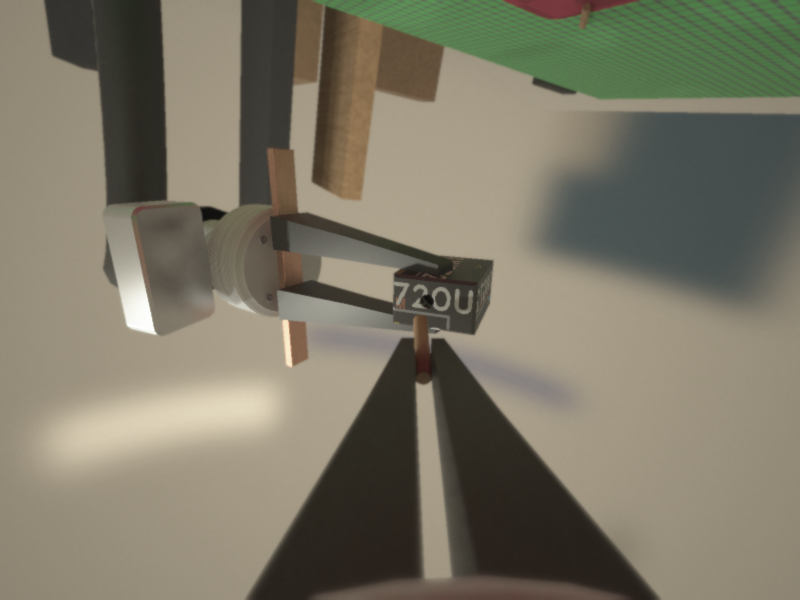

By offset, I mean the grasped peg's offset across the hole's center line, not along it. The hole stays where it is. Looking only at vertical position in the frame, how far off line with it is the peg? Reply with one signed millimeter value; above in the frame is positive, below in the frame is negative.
-5 mm

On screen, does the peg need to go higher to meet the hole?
Yes

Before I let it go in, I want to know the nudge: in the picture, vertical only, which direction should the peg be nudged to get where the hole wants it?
Up

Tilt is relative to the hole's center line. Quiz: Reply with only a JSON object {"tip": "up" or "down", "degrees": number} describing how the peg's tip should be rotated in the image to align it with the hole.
{"tip": "down", "degrees": 6}

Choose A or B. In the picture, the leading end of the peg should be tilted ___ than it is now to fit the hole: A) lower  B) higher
A

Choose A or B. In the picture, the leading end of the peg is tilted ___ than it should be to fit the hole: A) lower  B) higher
B

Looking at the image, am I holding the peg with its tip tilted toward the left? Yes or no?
Yes

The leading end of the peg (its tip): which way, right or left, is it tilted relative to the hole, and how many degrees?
Left, 19°
